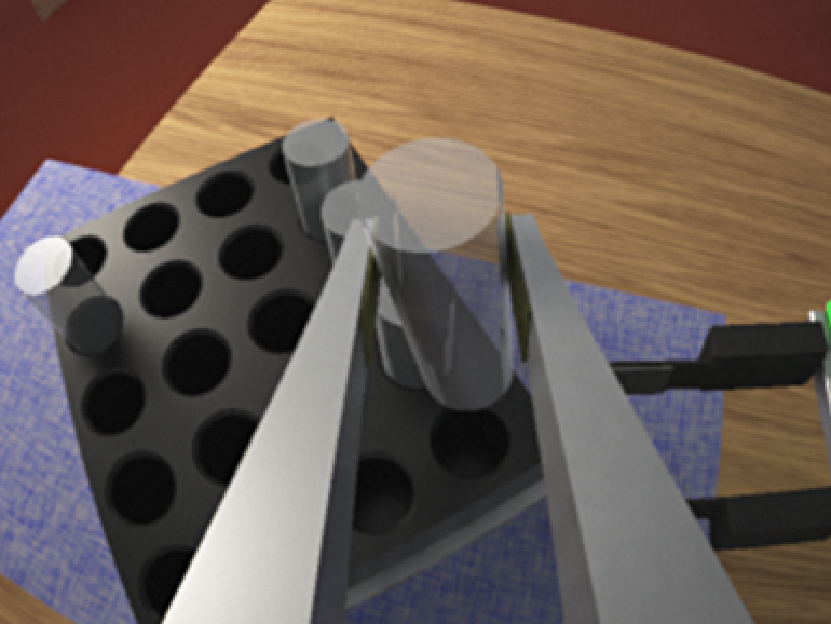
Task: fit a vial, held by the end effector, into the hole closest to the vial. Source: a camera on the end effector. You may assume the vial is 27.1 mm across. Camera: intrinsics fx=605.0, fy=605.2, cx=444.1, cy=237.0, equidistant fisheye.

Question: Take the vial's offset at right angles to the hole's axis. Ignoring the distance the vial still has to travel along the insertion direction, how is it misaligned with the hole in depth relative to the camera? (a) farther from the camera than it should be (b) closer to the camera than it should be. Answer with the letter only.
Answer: a

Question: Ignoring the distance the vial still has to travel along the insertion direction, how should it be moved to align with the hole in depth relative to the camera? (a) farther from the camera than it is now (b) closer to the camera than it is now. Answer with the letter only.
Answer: b

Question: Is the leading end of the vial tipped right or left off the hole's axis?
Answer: right

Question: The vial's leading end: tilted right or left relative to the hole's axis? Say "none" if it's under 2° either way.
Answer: right

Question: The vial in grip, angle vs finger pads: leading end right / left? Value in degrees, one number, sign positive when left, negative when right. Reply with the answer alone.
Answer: -6

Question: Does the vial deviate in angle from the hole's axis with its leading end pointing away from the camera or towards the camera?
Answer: away

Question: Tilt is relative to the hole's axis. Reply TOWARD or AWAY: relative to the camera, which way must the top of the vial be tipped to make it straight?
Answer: AWAY

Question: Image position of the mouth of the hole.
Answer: (472, 438)

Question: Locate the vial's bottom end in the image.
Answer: (468, 369)

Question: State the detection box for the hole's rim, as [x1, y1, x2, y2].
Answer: [434, 404, 510, 474]

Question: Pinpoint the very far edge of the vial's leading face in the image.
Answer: (472, 333)

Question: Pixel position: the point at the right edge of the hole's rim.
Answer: (510, 443)

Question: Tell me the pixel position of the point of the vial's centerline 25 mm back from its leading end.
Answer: (460, 333)

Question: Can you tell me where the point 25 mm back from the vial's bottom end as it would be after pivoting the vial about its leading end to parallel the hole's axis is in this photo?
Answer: (472, 330)

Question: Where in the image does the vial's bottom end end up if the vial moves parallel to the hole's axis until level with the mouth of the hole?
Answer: (463, 419)

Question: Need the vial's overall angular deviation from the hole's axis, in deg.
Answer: 8
